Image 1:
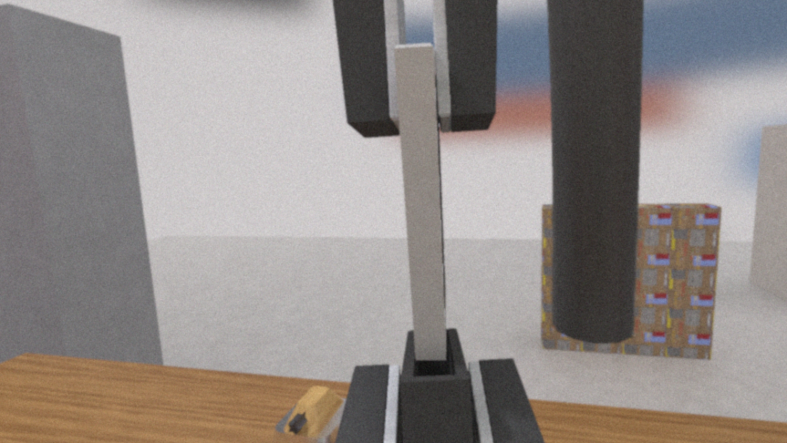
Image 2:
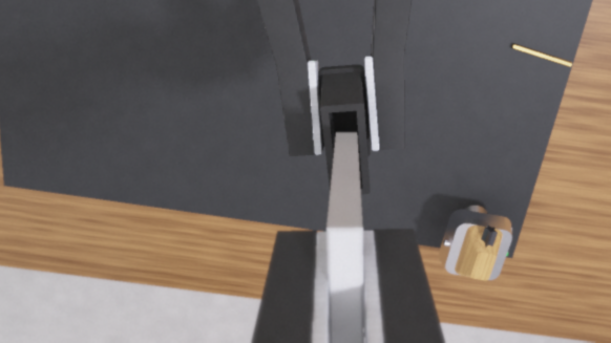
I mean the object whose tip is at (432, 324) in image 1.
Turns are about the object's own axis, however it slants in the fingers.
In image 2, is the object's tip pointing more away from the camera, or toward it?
Away
